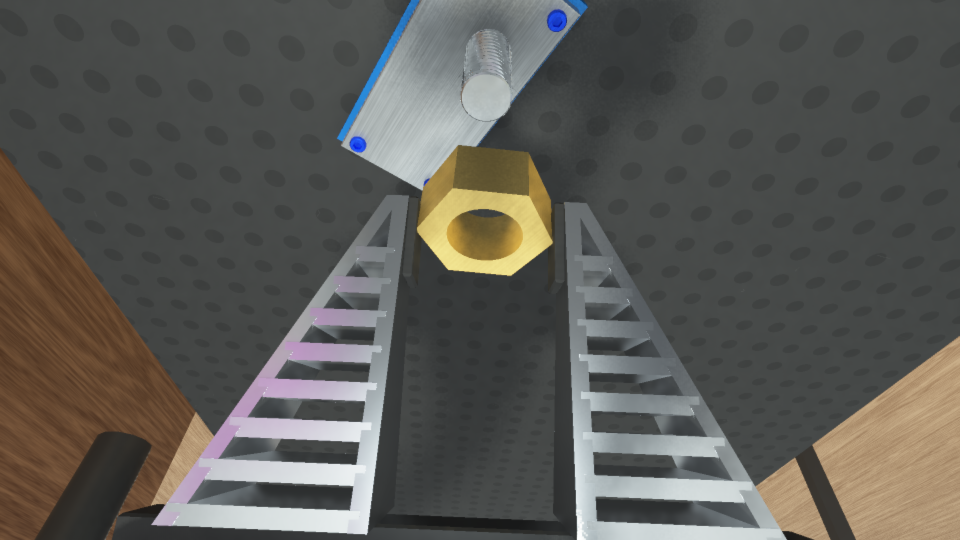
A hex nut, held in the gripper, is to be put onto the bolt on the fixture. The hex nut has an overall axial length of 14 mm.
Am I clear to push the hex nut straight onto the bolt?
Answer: Not yet. Tilt the hex nut's tail end 6.0° towards the camera, pivoting on its leading end. Shift the hex nut 1.4 mm left. Then slide it straight on.
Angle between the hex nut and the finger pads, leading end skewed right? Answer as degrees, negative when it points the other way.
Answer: 0.8
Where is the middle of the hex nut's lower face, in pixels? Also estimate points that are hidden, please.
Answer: (487, 192)
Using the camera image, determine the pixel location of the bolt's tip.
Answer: (486, 98)
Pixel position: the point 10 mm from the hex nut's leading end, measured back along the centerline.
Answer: (485, 224)
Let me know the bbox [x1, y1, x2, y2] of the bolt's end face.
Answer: [461, 74, 510, 121]
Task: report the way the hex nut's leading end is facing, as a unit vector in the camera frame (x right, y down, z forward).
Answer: [0.05, -0.79, 0.61]
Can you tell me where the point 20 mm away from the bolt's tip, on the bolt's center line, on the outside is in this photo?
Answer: (484, 133)
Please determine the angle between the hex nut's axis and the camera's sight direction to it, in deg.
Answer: 42.8°
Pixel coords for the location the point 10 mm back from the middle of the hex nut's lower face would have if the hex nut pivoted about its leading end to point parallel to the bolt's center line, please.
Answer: (486, 220)
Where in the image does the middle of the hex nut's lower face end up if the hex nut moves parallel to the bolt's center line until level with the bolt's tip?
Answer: (490, 100)
